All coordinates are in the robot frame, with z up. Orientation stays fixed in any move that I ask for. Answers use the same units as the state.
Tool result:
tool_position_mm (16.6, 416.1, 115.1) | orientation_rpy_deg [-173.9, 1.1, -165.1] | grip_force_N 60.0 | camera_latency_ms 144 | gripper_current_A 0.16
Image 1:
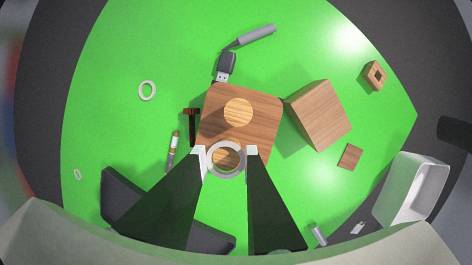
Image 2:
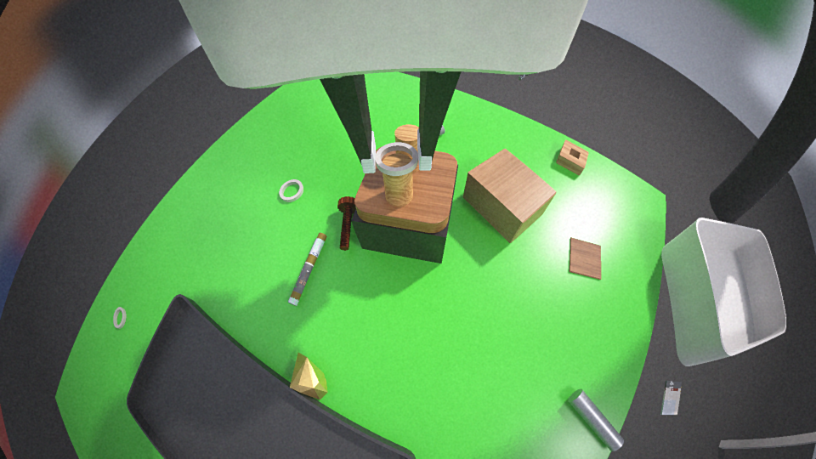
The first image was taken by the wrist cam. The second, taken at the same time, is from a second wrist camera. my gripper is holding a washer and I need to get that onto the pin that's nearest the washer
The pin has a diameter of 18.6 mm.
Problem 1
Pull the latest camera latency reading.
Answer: 144 ms
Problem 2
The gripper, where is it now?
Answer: (16.6, 416.1, 115.1)
